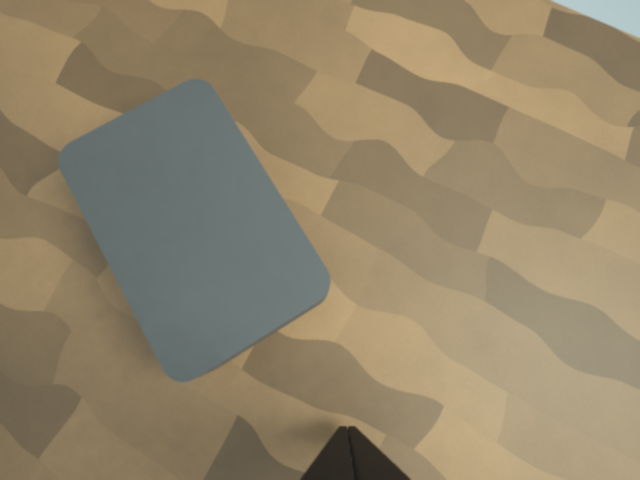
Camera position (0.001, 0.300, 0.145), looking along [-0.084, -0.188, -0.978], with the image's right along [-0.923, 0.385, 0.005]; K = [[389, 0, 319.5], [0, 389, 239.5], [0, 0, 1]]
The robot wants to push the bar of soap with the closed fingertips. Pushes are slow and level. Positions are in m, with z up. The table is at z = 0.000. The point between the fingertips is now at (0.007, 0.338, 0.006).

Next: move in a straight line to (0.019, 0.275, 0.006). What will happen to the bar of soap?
It slides along with almost no turn.
